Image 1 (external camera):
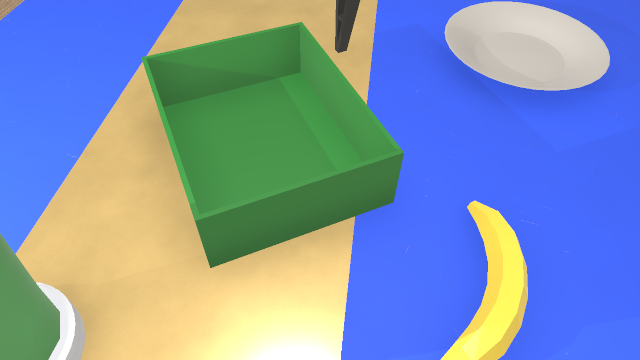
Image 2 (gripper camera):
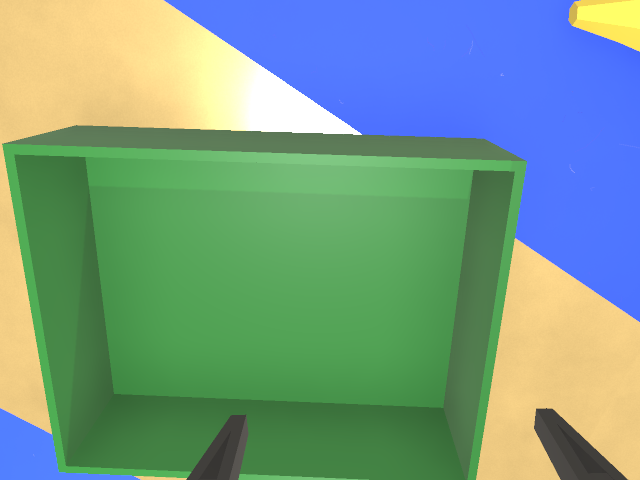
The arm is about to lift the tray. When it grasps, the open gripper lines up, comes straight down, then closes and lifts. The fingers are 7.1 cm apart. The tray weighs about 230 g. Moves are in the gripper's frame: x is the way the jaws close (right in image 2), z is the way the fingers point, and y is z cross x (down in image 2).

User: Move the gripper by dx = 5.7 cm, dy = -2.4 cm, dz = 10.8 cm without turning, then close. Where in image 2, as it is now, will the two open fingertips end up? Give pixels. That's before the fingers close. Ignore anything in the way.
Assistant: [415, 208] and [585, 201]

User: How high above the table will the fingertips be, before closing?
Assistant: 4.0 cm

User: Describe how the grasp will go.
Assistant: It's held firmly, and lifts cleanly.

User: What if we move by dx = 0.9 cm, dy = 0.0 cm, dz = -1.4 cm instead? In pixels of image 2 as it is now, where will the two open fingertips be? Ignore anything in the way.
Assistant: [278, 464] and [601, 458]

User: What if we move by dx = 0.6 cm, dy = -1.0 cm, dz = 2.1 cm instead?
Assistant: [276, 344] and [532, 337]

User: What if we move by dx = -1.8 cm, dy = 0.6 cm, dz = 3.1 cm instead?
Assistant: [207, 376] and [436, 370]

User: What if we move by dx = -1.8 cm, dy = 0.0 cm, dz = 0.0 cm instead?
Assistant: [176, 426] and [460, 420]
